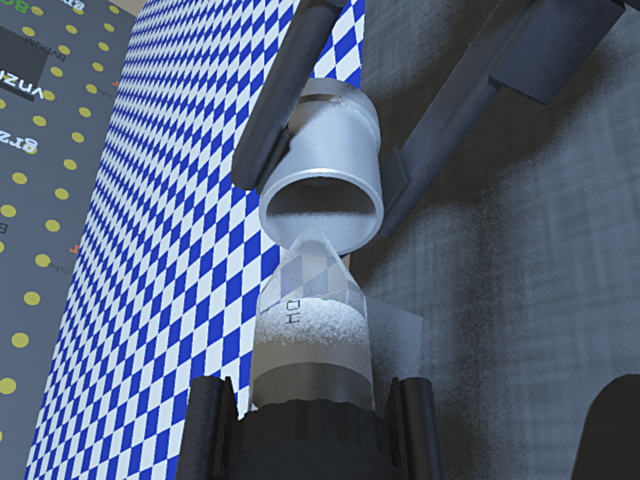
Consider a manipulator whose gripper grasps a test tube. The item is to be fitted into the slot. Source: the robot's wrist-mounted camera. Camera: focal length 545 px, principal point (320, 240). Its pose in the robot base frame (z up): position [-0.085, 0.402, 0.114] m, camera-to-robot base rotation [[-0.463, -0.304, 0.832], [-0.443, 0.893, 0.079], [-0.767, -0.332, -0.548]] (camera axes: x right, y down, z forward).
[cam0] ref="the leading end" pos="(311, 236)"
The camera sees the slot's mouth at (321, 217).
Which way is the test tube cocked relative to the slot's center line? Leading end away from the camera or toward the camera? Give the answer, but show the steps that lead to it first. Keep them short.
Leading end at (311, 236)
50 mm back along its center line: (311, 397)
If it were straight, that would be at (309, 401)
The difference has a component of 3.5 px toward the camera
At about 2.03 px/mm, that's 3.5 / 2.03 = 1.7 mm
Its rear end leans asin(1.7 / 50) = 2° that way, so its leading end points away from the camera
Answer: away

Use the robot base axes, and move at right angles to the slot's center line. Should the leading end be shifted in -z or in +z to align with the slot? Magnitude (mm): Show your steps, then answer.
Move right ≈ 2.6 mm, along [-0.46, -0.44, -0.77]
Move away from the camera ≈ -6.7 mm, along [0.42, 0.66, -0.62]
z: 2.6 × -0.77 + -6.7 × -0.62 = 2.2 mm
Answer: +z, 2.2 mm

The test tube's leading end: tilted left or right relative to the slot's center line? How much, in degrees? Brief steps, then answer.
Leading end at (311, 236)
50 mm back along its center line: (311, 397)
If it were straight, that would be at (309, 401)
The difference has a component of 1.4 px right
At about 4.5 px/mm, that's 1.4 / 4.5 = 0.3 mm
Its rear end leans asin(0.3 / 50) = 0° that way
Answer: 0 deg

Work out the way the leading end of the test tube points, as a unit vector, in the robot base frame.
[0.80, -0.58, -0.14]

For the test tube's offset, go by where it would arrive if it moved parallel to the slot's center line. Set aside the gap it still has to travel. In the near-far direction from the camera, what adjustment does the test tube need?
Move it nearer the camera.

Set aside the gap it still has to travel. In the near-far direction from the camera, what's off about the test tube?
It's too far from the camera.
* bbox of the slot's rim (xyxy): [265, 176, 376, 253]
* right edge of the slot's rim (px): (376, 218)
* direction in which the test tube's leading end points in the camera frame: [-0.01, -0.72, 0.69]
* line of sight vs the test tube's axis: 46 deg
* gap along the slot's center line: 0.8 mm
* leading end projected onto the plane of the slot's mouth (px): (311, 234)
